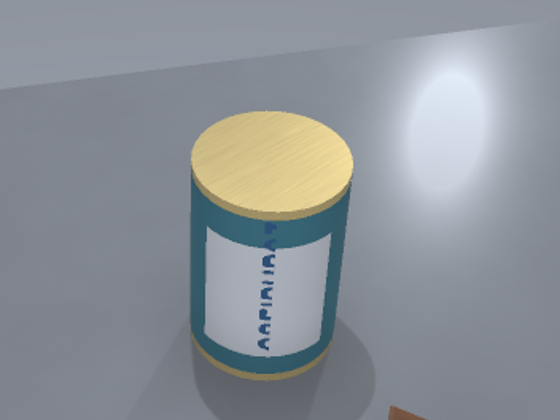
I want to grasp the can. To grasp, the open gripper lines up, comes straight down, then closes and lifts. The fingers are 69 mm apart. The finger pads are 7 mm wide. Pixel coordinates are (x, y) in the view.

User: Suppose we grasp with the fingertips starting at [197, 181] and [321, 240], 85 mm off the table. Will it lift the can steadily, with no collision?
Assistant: No.
